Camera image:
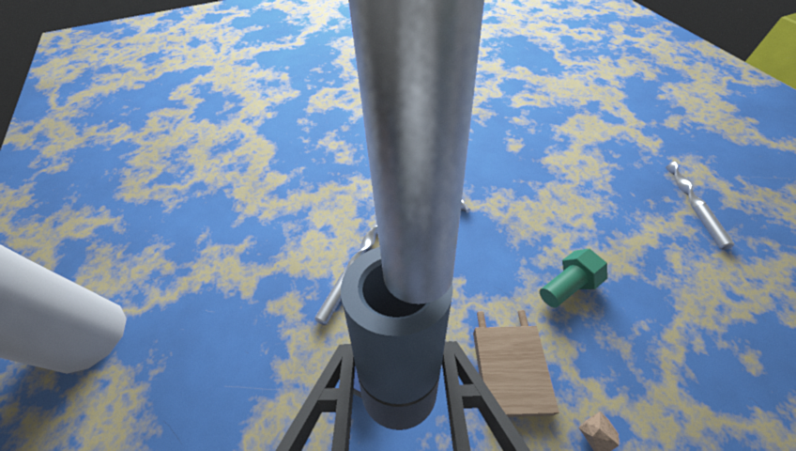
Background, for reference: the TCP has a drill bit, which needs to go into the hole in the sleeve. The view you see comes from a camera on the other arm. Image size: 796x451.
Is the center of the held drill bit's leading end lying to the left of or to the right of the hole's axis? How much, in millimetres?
3.7 mm right

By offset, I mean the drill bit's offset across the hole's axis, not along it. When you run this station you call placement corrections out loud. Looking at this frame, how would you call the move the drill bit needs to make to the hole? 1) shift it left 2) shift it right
1

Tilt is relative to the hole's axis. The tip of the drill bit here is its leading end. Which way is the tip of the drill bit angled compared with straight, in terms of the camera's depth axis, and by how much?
Away from the camera, 3.1°

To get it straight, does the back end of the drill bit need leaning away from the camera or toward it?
Away from the camera

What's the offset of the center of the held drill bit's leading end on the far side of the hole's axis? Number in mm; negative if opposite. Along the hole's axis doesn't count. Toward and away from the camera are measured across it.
-1.2

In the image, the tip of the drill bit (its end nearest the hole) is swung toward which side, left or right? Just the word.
right

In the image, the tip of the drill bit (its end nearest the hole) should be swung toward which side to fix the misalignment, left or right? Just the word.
left
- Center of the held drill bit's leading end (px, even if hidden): (418, 277)
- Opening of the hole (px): (396, 285)
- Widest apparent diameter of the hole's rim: 69 px
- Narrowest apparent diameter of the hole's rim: 56 px
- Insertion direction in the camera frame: [0.02, 0.73, 0.69]
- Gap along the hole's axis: 3.7 mm
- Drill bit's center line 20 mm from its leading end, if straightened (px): (422, 181)
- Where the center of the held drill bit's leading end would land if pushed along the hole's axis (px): (417, 290)
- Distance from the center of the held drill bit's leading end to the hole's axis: 3.9 mm
